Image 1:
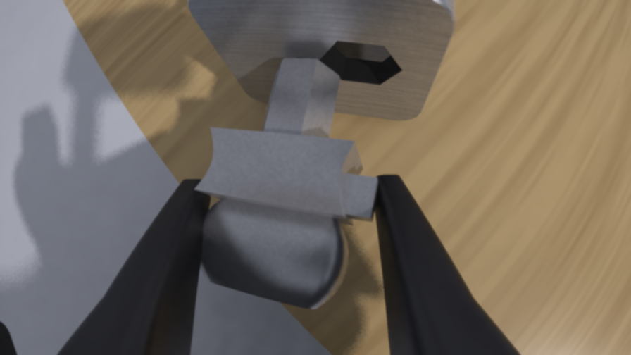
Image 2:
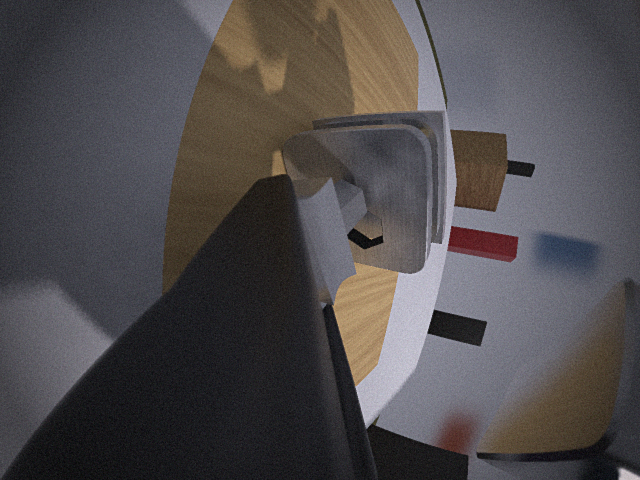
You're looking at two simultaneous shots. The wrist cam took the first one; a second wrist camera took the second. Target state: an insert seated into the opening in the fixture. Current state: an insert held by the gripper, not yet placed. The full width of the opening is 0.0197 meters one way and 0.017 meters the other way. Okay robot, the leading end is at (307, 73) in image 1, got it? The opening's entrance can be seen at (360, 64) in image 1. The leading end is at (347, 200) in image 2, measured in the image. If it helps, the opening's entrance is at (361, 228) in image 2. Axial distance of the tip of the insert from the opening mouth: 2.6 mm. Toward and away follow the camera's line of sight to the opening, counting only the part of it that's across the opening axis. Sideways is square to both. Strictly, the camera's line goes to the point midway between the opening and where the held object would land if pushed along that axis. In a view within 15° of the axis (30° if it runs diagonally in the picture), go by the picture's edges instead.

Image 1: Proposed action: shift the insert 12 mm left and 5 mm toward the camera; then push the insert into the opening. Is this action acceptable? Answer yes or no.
No. That move goes the wrong way. Roll the insert 5 degrees clockwise, as seen from its tail end. Shift the insert 12 mm right and 5 mm toward the camera. Then guide it straight in.
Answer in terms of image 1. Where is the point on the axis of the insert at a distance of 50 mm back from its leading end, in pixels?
(264, 278)
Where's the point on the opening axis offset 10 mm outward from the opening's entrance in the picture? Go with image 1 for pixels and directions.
(354, 100)
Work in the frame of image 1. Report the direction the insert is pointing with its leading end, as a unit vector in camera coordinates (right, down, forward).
[0.18, -0.96, 0.20]
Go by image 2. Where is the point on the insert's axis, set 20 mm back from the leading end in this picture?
(317, 228)
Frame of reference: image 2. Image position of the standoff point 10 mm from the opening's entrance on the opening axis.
(349, 242)
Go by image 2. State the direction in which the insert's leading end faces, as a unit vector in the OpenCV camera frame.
[0.54, -0.54, 0.65]
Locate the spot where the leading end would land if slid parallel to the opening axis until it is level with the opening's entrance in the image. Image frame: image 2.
(350, 197)
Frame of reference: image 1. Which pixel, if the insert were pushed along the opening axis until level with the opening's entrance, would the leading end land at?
(309, 65)
